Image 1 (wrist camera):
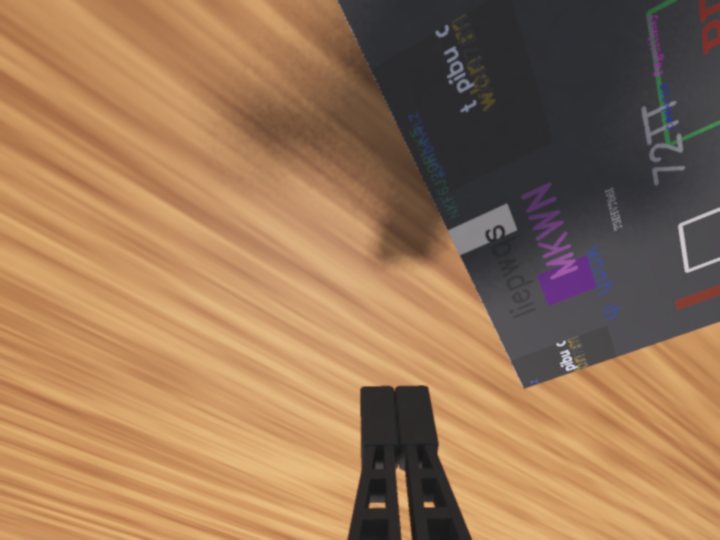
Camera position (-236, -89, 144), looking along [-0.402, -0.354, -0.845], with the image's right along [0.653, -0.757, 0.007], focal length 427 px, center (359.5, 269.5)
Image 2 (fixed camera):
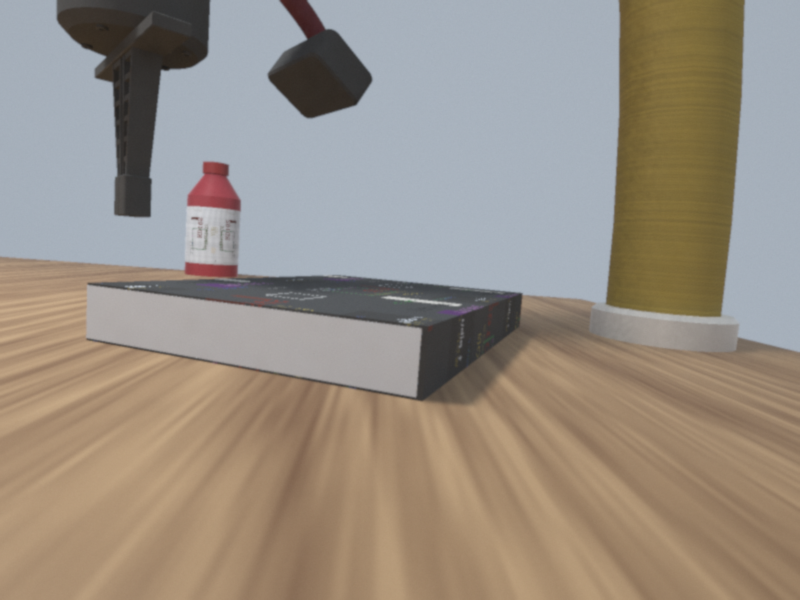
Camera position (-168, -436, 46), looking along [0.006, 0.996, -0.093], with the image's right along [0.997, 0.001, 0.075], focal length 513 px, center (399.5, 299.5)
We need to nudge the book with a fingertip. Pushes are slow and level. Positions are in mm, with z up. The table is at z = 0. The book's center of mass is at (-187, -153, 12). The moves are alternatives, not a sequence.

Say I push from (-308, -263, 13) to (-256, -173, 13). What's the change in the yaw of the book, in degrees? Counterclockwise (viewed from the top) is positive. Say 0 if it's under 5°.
-15

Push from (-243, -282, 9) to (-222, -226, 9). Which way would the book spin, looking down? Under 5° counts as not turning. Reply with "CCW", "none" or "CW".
none

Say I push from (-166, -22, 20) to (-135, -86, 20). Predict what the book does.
It slides, and turns clockwise by about 15° (seen from above).

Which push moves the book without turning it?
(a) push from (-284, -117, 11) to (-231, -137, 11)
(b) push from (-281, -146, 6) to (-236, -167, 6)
(a)
